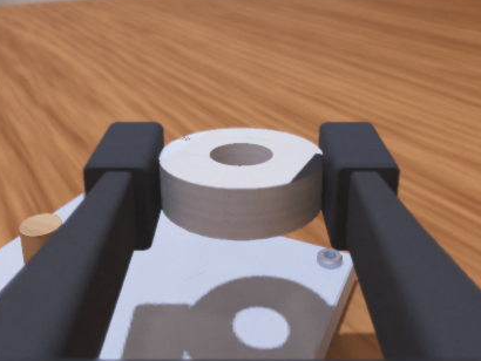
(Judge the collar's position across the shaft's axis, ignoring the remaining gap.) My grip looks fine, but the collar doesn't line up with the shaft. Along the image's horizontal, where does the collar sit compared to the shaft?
To the right of it.
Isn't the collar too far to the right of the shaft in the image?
Yes
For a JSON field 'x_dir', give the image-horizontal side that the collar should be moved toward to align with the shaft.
left
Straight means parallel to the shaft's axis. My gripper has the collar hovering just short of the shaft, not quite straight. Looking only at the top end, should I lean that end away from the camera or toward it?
Toward the camera.
